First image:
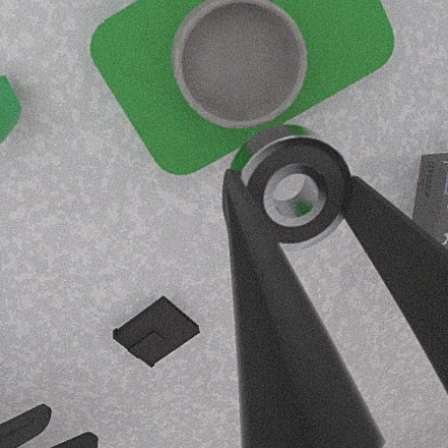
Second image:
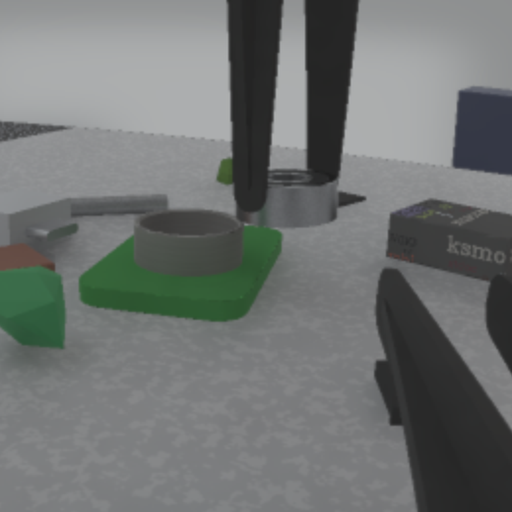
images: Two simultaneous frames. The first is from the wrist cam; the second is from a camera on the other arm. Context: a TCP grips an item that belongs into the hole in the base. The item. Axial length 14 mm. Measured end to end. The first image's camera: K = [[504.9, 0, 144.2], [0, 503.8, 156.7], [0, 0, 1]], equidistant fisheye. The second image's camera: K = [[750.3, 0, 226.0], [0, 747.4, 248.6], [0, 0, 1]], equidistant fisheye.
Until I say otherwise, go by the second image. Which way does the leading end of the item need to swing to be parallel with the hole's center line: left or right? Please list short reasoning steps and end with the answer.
Leading end at [286, 215]
10 mm back along its center line: [286, 188]
If it were straight, that would be at [287, 188]
The difference has a component of 1.4 px left
At about 2.8 px/mm, that's 1.4 / 2.8 = 0.5 mm
Its rear end leans asin(0.5 / 10) = 3° that way, so its leading end points right
Final answer: Left
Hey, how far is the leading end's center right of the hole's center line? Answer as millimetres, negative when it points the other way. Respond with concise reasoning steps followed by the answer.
Leading end at [286, 215], hole at [188, 221]
Gap along the axis ≈ 7.0 mm
Pushed straight in, it lands at [285, 234]
Its miss has a component of 97.0 px right
Scale that way ≈ 2.7 px/mm
Offset = 97.0 / 2.7 = 35.9 mm
Final answer: 35.9
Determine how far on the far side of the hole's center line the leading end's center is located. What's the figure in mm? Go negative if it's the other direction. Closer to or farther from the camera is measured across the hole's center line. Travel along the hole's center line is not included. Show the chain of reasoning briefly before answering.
The second image: leading end at [286, 215], hole at [188, 221]
The first image: leading end at [283, 180], hole at [243, 63]
Let g be the gap along the axis, d the offset away from the second image's camera, and s the offset to the right in the second image
s ≈ 35.9 mm
In the second image it looks 2.7 mm out along the axis: 0.97 g + 0.25 d - 0.02 s = 2.7
In the first image it looks 21.0 mm across the axis (down is positive): -0.98 d + 0.22 s = 21.0
Solving: g = 7.0 mm, d = -13.4 mm
Final answer: -13.4
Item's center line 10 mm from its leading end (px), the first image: [292, 191]
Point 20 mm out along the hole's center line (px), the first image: [258, 75]
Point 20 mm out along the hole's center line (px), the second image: [190, 169]
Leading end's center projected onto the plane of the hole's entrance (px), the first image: [278, 172]
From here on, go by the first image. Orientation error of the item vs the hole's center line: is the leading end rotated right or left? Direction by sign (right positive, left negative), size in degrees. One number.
1
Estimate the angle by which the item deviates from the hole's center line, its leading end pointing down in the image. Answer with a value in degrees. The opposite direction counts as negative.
3
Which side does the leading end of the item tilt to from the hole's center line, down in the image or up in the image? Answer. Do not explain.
Down
